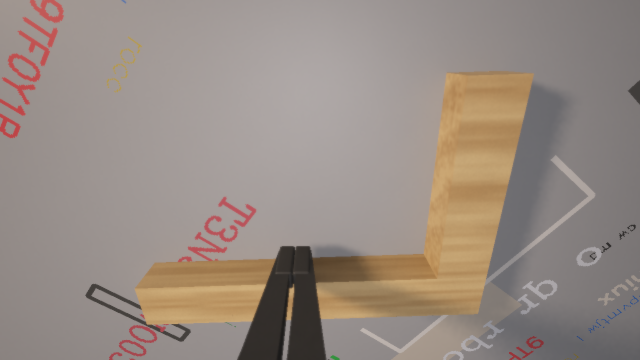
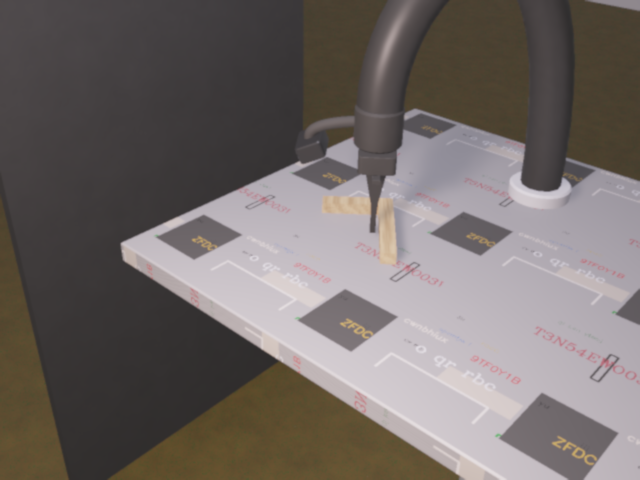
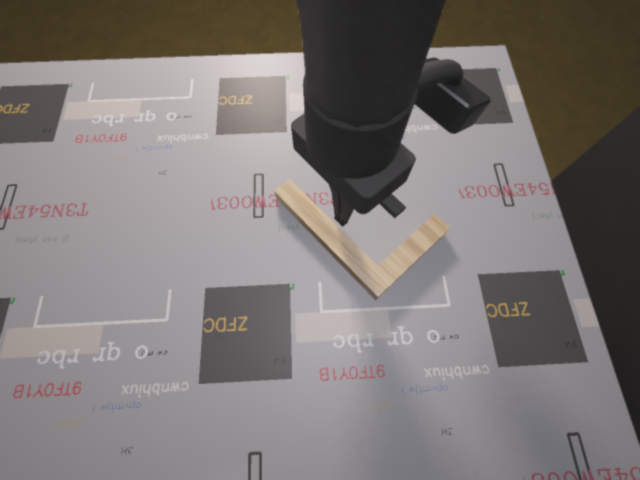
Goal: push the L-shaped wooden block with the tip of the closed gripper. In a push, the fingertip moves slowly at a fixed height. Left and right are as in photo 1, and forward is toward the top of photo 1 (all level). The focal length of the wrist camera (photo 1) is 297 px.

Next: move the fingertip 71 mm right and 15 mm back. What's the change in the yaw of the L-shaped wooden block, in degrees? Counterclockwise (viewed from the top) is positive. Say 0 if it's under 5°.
0
